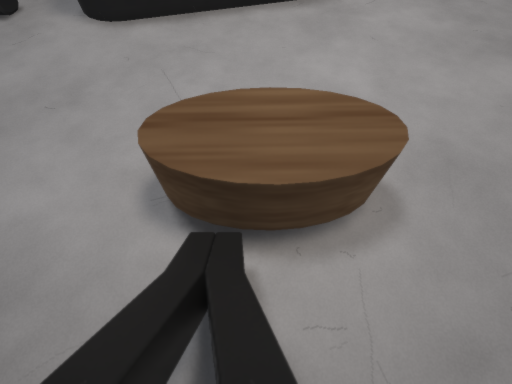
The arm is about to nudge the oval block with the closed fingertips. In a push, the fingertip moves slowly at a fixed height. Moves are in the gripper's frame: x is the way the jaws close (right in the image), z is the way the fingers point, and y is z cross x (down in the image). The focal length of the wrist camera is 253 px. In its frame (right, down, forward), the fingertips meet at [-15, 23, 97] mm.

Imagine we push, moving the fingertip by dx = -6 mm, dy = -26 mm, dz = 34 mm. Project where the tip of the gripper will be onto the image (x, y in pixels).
[212, 164]

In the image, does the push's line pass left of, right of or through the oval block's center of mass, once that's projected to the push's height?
Left of it

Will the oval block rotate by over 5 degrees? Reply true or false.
true
